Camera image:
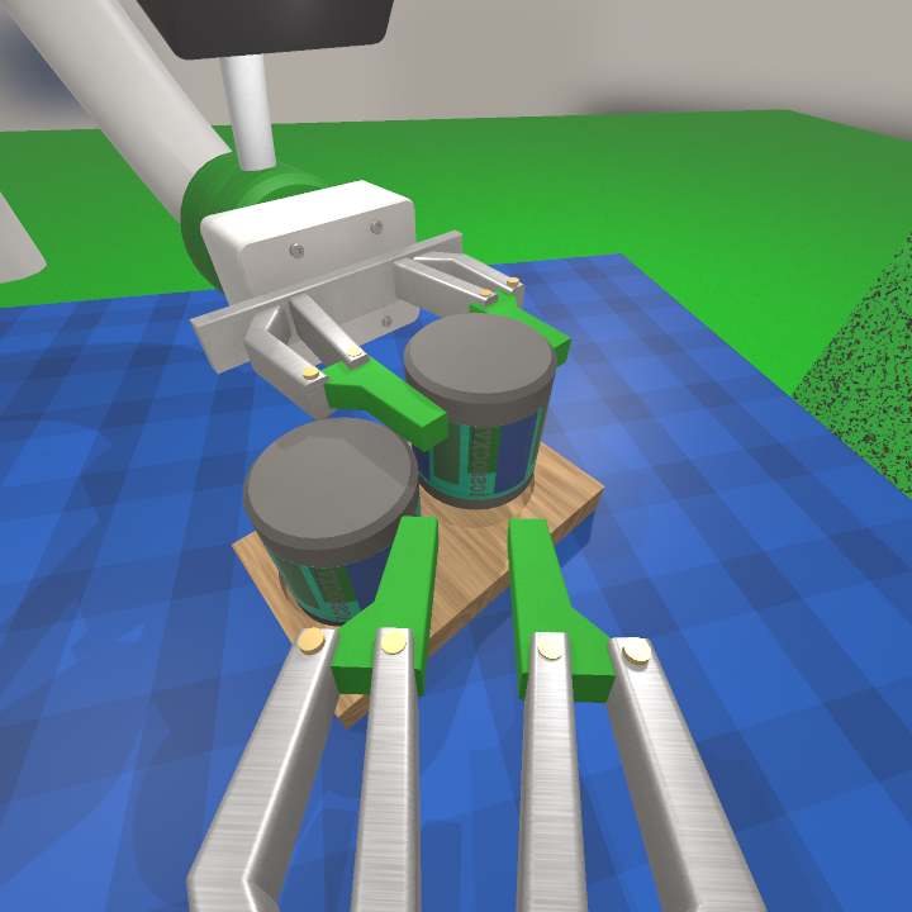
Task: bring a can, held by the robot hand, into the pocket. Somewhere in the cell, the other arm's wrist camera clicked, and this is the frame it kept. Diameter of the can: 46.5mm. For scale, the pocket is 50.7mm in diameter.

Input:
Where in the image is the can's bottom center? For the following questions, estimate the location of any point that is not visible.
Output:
(473, 464)

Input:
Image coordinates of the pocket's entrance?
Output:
(470, 474)

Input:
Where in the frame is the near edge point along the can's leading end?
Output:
(470, 508)

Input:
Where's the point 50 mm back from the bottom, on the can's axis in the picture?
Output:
(480, 354)

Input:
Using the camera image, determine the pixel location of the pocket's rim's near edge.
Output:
(467, 527)

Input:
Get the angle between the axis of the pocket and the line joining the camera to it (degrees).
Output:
41°

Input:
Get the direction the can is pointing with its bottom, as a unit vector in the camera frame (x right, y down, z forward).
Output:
[-0.01, 0.68, 0.73]

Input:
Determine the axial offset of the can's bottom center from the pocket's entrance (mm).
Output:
5.8 mm

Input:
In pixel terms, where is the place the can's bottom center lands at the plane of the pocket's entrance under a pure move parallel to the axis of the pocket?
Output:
(472, 473)
